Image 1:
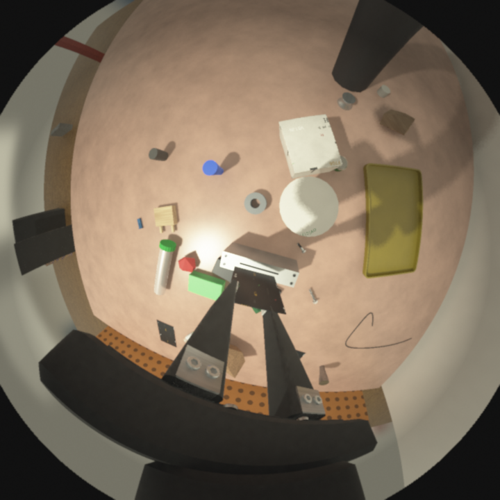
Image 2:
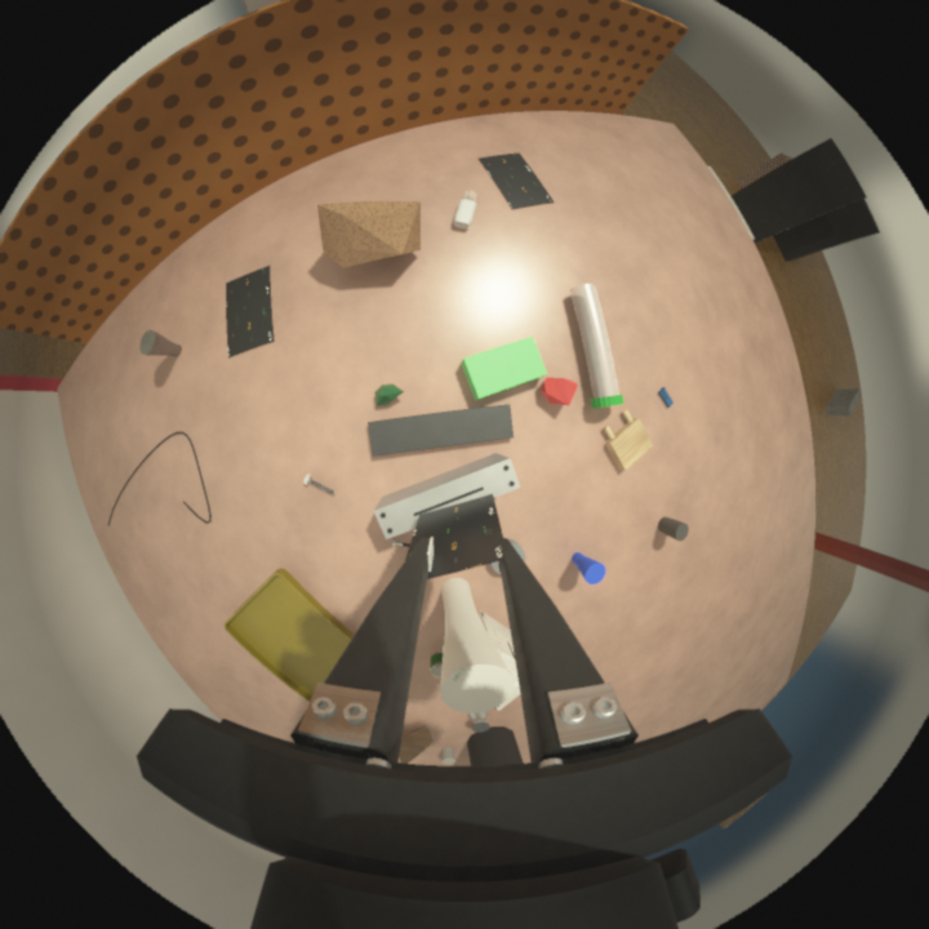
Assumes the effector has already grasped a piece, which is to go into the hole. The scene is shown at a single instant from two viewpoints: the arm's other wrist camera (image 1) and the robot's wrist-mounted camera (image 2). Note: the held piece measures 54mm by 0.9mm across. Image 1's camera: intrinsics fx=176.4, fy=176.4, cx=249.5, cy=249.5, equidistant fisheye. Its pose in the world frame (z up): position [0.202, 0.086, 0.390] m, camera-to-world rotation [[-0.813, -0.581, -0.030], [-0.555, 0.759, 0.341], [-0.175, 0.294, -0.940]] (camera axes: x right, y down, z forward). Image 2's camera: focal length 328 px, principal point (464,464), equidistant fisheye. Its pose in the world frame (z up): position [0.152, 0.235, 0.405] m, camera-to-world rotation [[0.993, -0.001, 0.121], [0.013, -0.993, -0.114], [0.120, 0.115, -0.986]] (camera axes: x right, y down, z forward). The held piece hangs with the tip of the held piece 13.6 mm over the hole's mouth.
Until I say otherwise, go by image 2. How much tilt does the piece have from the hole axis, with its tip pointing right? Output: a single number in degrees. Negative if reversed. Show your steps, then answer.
Tip at (455,504)
50 mm back along its center line: (453,537)
If it were straight, that would be at (464,526)
The difference has a component of 10.7 px left
At about 1.8 px/mm, that's 10.7 / 1.8 = 5.9 mm
Its rear end leans asin(5.9 / 50) = 7° that way, so its tip points right
Answer: 7
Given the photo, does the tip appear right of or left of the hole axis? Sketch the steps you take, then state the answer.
Tip at (455,504), hole at (448,501)
Gap along the axis ≈ 13.6 mm
Pushed straight in, it lands at (454,500)
Its miss has a component of 5.7 px right
Scale that way ≈ 1.35 px/mm
Offset = 5.7 / 1.35 = 4.2 mm
Answer: Right
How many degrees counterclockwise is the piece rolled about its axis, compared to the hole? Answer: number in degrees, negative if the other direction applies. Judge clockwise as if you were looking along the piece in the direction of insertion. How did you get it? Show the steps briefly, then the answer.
Across its tip, its midline runs from (421,514) to (491,494)
Matched to the hole, that would run from (422,515) to (490,493)
So it's rolled about 2° clockwise
Answer: -2
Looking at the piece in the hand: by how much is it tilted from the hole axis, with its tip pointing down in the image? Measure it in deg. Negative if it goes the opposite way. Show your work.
Tip at (455,504)
50 mm back along its center line: (453,537)
If it were straight, that would be at (464,526)
The difference has a component of 11.7 px down in the image
At about 1.7 px/mm, that's 11.7 / 1.7 = 6.9 mm
Its rear end leans asin(6.9 / 50) = 8° that way, so its tip points up in the image
Answer: -8
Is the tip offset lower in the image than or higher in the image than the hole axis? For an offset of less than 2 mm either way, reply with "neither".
neither
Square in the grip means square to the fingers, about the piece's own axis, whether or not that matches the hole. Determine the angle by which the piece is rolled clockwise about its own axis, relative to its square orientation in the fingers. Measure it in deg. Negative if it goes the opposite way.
-17
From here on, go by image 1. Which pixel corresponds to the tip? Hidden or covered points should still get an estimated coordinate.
(254,271)
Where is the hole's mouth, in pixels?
(259,268)
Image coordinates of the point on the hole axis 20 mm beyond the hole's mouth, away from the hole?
(257,274)
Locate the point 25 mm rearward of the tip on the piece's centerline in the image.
(255,279)
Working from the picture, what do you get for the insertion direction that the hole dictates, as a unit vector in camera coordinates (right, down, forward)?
[0.18, -0.29, 0.94]
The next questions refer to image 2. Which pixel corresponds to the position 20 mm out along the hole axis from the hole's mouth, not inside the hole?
(450,508)
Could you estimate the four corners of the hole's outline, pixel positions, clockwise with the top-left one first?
(412,513), (482,486), (484,489), (414,516)
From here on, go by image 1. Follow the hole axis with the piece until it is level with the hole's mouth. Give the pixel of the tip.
(256,267)
